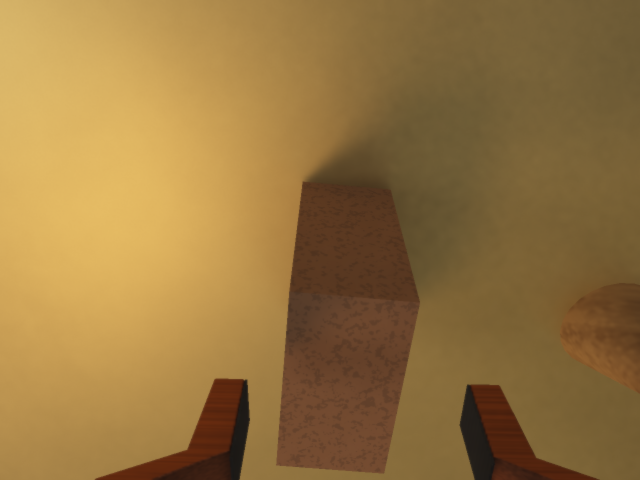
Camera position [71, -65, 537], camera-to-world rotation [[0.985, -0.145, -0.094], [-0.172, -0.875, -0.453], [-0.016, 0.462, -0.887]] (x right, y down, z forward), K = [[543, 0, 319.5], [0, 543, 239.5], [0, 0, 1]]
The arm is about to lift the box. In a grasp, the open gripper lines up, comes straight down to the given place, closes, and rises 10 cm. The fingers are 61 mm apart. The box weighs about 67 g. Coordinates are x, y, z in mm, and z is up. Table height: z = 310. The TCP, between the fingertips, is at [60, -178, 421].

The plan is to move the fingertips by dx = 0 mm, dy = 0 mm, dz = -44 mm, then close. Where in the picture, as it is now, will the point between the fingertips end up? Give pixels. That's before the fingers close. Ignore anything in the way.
[351, 311]

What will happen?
It's held firmly, and lifts cleanly.

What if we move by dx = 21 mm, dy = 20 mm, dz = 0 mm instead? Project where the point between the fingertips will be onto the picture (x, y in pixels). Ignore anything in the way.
[421, 337]

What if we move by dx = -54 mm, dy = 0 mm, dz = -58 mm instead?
[211, 310]
